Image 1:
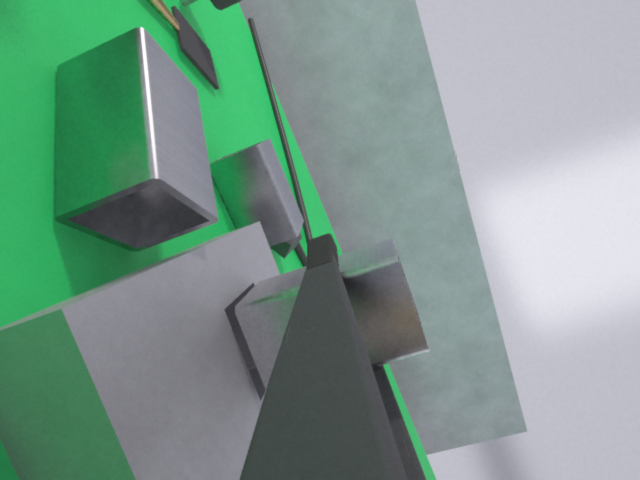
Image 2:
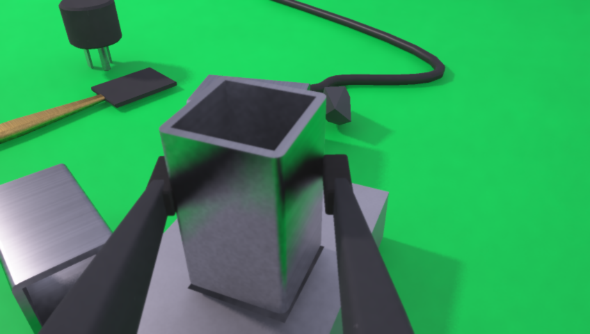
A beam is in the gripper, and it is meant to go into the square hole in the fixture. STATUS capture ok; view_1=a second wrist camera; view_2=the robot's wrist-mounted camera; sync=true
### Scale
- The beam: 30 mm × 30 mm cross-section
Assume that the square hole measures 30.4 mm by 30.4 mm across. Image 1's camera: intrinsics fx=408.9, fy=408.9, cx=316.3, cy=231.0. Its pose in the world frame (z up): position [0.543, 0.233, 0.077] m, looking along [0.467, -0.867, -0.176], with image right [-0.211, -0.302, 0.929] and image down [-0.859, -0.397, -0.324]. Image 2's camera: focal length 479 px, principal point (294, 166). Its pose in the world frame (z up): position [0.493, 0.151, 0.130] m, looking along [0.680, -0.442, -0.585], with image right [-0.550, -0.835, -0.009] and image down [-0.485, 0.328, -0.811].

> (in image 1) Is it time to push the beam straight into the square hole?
Yes. It's lined up and straight, so slide it straight in.
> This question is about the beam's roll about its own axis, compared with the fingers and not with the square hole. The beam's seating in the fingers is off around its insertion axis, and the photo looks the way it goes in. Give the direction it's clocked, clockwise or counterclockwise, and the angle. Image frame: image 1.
clockwise, 22.1°
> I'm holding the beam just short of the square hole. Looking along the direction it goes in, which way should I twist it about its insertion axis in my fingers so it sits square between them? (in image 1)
Counterclockwise
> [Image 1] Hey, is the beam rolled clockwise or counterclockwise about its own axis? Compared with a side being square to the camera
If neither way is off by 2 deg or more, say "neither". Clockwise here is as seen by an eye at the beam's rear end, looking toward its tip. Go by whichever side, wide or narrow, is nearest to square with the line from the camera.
Counterclockwise
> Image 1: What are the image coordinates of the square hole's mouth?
(256, 335)
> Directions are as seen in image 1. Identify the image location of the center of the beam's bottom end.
(264, 333)
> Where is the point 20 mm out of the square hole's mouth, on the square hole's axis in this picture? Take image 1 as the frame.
(311, 318)
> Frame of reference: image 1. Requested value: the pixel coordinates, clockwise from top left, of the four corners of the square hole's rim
(224, 309), (253, 282), (282, 356), (260, 401)
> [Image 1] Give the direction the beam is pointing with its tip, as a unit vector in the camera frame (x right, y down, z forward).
[-0.93, 0.32, 0.18]
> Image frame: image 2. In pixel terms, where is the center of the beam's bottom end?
(258, 260)
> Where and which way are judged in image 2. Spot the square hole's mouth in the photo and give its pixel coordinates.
(258, 266)
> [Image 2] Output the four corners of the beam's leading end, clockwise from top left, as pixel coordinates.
(236, 215), (323, 239), (285, 315), (186, 282)
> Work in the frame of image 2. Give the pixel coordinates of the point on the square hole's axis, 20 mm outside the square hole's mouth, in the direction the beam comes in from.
(255, 216)
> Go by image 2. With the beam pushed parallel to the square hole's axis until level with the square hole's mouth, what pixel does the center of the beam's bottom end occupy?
(258, 266)
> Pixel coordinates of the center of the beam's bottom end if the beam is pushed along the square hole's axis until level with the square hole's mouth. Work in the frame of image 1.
(256, 336)
